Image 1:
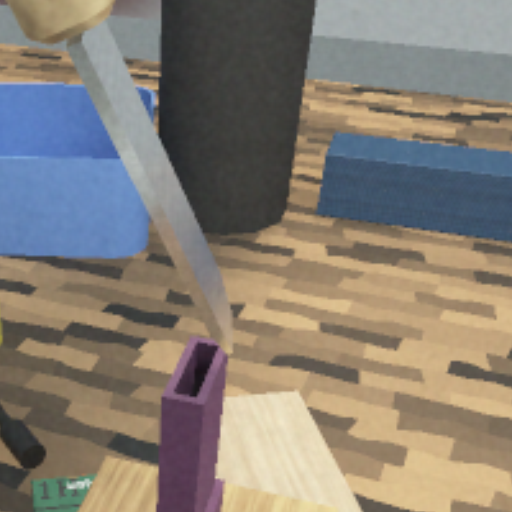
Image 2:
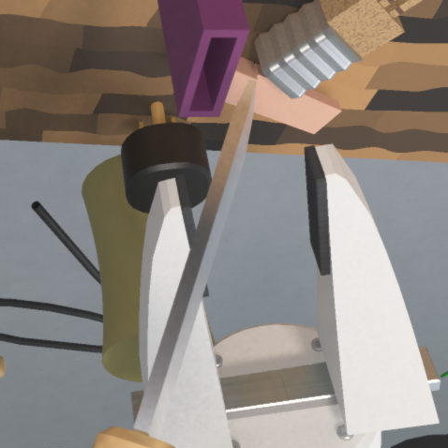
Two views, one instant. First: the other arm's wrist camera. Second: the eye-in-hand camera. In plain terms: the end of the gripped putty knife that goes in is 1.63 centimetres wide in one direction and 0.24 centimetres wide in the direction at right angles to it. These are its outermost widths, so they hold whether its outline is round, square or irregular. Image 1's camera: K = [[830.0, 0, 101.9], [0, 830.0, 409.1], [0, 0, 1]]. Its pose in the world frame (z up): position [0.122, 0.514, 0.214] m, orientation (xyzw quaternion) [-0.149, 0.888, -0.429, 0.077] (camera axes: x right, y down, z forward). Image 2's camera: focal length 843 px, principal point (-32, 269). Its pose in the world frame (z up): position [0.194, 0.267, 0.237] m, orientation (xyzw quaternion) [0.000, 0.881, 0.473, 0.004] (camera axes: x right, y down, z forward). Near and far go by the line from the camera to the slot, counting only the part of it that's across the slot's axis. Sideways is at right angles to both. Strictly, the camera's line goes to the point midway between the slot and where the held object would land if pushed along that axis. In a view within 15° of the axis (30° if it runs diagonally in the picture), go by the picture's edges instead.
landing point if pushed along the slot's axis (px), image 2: (243, 66)
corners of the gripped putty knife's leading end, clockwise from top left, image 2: (249, 79), (256, 80), (253, 115), (246, 114)
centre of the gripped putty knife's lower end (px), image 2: (251, 98)
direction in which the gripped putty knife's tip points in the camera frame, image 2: [0.35, -0.90, 0.27]
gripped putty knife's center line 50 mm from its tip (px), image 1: (124, 112)

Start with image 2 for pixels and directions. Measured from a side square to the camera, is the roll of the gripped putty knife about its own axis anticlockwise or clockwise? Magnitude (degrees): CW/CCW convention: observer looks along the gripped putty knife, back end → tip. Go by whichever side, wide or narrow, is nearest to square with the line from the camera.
anticlockwise, 7°

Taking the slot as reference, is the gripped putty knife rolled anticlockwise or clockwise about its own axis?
anticlockwise

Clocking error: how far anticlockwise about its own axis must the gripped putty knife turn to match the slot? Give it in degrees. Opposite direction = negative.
-13
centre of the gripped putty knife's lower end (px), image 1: (229, 332)
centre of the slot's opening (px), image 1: (197, 368)
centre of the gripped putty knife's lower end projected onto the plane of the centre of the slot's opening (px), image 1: (225, 367)
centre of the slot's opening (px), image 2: (212, 76)

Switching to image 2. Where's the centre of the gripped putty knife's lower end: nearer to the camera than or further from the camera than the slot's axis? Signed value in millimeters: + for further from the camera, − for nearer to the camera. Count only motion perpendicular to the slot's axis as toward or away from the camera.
0

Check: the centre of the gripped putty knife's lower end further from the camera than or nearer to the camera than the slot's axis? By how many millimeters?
0 mm
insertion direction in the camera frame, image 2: [0.01, -0.83, 0.55]

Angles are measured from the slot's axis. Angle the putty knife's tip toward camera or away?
away

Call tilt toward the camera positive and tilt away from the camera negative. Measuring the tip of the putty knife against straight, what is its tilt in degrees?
+7°
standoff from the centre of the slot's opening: 8 mm
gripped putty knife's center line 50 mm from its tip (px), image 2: (172, 351)

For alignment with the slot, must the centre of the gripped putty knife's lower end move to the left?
yes

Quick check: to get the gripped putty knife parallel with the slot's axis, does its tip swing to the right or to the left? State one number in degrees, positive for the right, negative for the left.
-25

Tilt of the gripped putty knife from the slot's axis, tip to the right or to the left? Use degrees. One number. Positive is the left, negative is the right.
-25
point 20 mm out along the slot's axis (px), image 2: (229, 155)
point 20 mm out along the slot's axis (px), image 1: (203, 280)
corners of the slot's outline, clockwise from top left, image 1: (197, 341), (219, 345), (196, 397), (173, 392)
